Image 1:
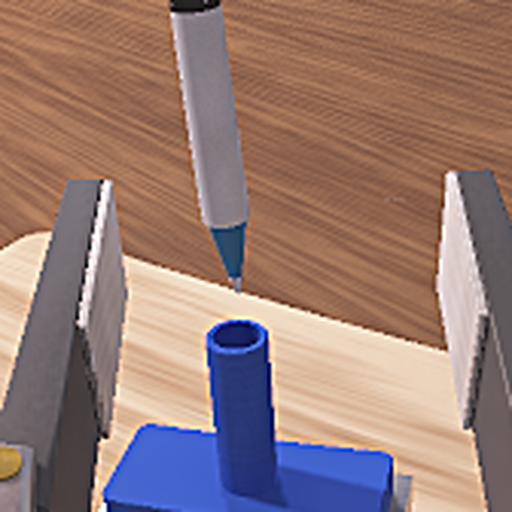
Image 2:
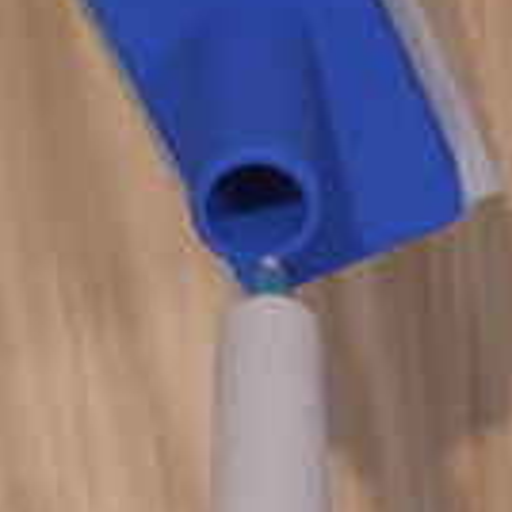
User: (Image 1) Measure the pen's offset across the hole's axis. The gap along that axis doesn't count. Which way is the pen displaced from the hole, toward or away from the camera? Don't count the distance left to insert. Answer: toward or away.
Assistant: away
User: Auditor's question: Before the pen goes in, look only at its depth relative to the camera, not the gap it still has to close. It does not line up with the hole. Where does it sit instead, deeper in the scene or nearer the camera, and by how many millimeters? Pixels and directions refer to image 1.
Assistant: Deeper in the scene, 1 mm
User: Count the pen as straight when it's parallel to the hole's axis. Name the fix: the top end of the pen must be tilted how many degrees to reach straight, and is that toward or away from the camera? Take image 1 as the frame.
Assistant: 2.3 degrees toward the camera
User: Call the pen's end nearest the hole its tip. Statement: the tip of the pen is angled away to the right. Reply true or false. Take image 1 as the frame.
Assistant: true
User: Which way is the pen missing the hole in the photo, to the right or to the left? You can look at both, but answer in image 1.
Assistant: It's missing it to the right.
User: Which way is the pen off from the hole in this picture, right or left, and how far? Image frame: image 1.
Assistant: Right, 1 mm
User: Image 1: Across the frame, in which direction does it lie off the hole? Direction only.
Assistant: right
